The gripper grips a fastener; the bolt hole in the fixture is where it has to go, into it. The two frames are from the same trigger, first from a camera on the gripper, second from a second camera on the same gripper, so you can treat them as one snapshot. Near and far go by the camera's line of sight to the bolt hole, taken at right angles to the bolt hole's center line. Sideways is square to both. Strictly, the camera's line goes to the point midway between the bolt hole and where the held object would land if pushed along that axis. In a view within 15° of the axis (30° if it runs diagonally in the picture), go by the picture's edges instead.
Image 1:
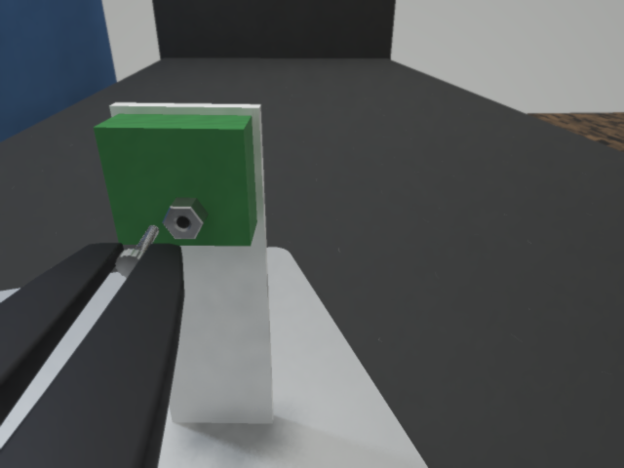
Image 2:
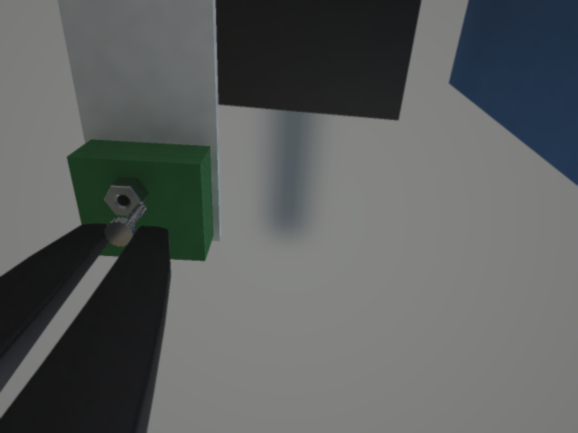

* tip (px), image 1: [153, 229]
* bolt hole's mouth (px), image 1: [182, 223]
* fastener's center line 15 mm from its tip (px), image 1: [133, 262]
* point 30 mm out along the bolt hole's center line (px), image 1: [144, 284]
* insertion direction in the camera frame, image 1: [0.01, -0.46, 0.89]
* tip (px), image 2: [141, 207]
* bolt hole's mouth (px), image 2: [122, 201]
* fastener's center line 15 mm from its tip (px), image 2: [121, 230]
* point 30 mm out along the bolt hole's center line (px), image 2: [74, 259]
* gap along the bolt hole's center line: 3.5 mm
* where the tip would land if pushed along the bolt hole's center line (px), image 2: [145, 202]
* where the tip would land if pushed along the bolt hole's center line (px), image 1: [158, 223]
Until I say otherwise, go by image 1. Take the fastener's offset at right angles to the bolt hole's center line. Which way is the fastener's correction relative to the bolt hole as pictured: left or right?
Right
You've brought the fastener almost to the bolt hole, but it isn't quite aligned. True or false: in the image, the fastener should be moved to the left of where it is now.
False
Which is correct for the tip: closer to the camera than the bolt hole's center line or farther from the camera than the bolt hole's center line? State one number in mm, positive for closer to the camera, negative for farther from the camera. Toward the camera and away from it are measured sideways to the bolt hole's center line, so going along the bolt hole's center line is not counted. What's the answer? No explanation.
-4.2
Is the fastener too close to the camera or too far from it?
Too far
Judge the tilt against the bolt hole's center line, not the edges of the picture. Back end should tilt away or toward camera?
toward
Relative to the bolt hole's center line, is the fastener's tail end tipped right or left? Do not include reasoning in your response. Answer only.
right
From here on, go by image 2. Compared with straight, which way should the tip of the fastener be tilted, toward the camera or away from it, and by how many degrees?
Toward the camera, 4°
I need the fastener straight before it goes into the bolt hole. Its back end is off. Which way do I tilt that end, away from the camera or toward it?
Away from the camera.
